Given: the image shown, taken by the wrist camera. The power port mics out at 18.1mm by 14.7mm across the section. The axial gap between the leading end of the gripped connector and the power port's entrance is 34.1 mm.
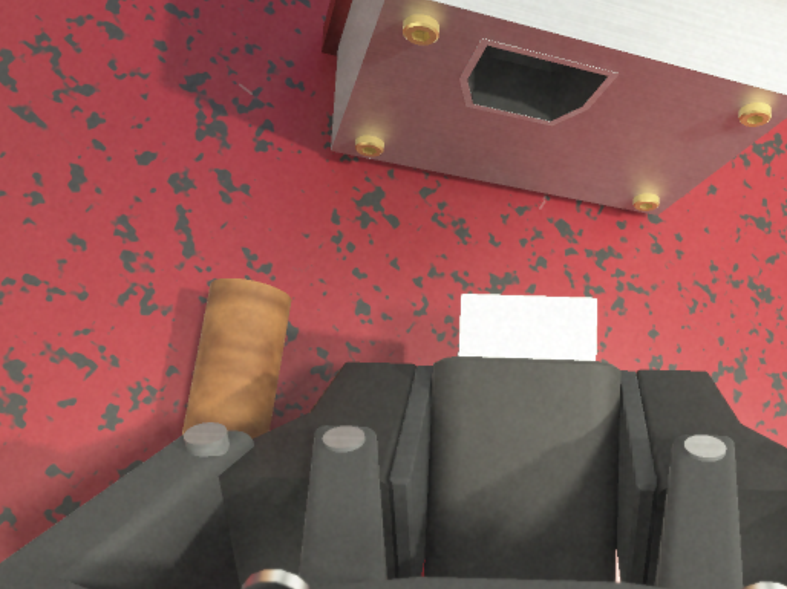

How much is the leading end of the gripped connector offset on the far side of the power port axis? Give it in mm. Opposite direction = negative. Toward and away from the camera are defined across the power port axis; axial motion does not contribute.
-2.7
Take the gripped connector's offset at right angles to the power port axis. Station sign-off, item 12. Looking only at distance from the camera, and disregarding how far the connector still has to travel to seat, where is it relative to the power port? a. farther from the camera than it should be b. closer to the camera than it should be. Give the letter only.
b
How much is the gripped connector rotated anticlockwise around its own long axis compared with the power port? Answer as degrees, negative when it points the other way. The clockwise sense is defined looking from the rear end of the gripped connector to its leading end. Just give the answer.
21
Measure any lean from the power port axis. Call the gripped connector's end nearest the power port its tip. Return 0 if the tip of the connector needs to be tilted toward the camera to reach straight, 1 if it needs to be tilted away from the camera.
1
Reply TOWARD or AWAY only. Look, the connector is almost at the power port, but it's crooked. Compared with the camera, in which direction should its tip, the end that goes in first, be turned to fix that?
AWAY
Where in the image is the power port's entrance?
(529, 88)
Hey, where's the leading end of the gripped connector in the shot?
(529, 308)
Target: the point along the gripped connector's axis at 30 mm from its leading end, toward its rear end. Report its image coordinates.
(521, 531)
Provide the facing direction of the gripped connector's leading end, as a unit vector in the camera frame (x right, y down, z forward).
[0.03, -0.99, 0.10]
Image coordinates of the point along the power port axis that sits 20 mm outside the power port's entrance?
(526, 217)
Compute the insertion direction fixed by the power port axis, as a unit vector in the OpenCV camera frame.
[0.03, -0.98, 0.18]
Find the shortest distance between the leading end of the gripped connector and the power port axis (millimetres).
2.8 mm
